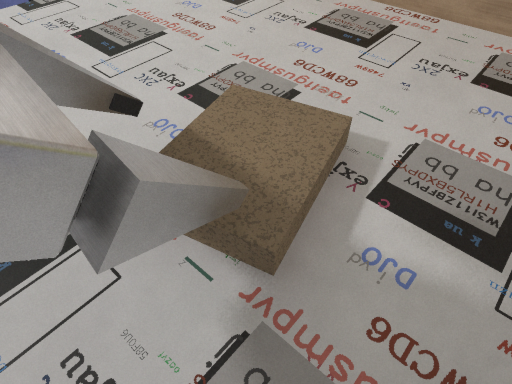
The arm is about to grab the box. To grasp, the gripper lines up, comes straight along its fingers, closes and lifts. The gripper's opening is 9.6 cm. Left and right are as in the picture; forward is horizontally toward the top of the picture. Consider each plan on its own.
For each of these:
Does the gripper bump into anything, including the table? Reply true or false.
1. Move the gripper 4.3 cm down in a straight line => true
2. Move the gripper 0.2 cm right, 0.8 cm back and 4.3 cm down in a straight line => true
